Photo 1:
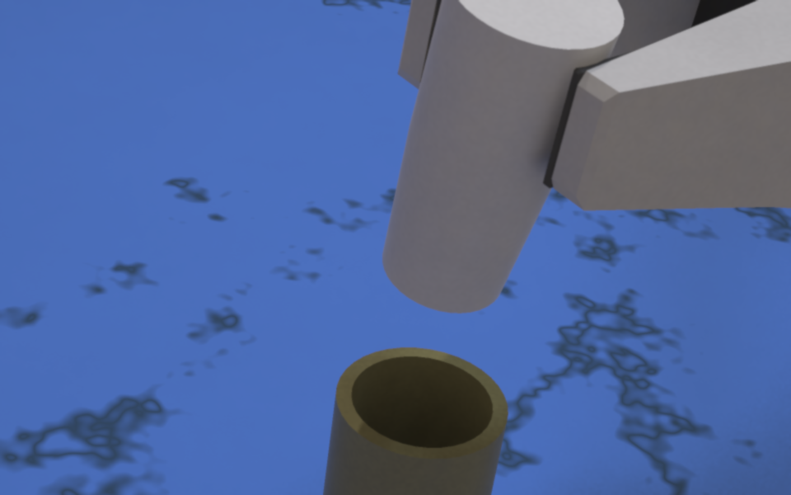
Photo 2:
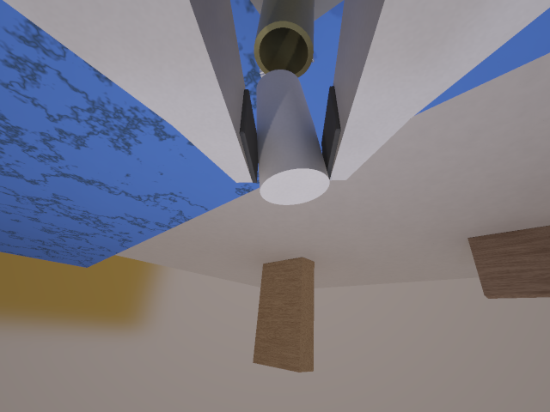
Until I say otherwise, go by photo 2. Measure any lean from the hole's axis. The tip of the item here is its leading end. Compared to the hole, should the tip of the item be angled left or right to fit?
Right.
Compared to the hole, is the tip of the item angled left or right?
Left.
